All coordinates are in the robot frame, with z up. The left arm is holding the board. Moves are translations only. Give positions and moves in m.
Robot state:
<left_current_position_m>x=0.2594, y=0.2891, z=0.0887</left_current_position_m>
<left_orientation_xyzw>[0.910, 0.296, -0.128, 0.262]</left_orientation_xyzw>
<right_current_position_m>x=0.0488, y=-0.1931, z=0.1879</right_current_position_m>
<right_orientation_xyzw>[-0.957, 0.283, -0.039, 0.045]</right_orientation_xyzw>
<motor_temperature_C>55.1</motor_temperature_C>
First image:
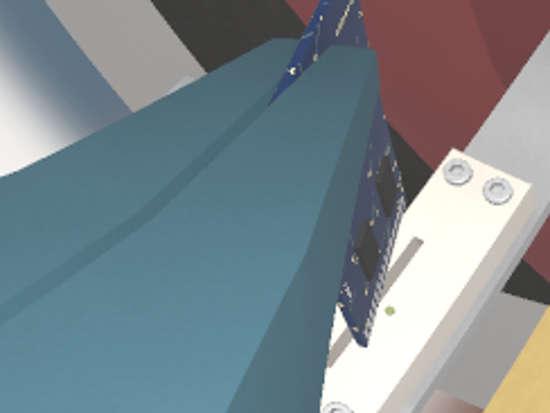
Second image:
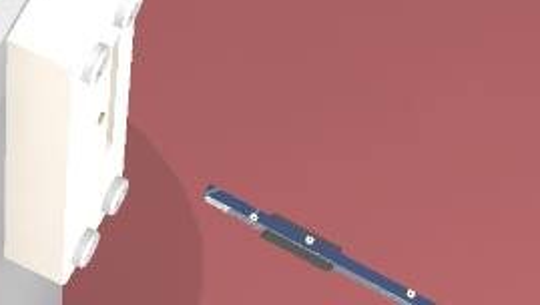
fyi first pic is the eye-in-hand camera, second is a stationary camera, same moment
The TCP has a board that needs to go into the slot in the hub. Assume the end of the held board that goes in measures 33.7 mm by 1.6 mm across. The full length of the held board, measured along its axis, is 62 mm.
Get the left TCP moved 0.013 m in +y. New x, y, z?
x=0.2594, y=0.3021, z=0.0887
